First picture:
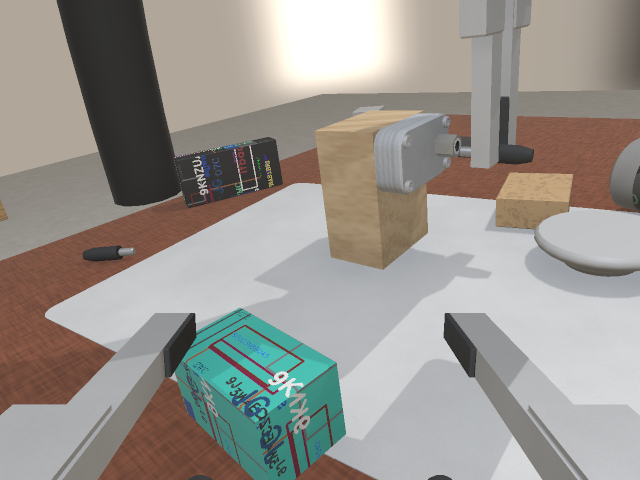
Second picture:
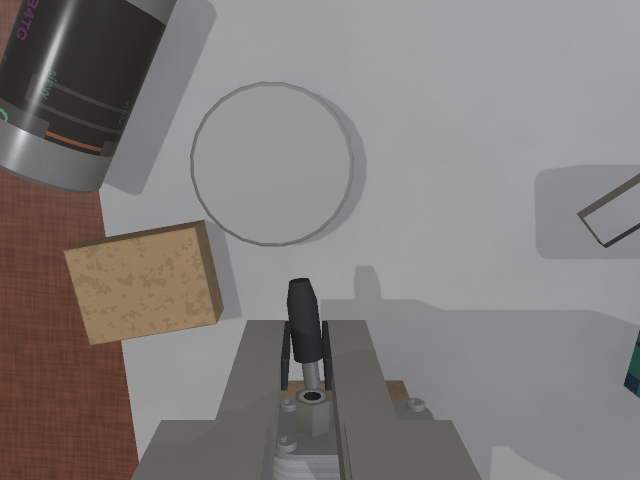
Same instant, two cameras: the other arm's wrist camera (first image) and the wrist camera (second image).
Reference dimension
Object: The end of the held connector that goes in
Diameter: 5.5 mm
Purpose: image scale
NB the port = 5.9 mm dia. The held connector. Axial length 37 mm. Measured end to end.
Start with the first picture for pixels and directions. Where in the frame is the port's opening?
[457, 146]
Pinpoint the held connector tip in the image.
[459, 151]
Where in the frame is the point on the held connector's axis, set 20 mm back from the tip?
[497, 153]
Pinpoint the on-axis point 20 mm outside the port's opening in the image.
[493, 147]
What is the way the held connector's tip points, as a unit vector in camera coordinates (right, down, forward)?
[-0.85, -0.16, 0.50]
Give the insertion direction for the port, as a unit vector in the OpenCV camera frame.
[-0.78, -0.17, 0.61]
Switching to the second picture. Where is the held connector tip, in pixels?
[312, 387]
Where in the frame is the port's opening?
[312, 396]
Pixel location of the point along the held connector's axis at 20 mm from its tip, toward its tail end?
[305, 331]
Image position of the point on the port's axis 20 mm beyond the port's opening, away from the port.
[312, 339]
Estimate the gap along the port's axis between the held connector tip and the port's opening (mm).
1.5
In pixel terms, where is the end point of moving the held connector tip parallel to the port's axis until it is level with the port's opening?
[312, 392]
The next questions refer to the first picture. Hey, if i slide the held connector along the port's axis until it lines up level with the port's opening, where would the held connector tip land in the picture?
[457, 151]
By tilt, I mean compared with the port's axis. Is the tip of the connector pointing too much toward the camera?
Yes
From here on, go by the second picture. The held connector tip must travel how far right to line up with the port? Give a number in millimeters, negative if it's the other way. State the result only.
-0.2
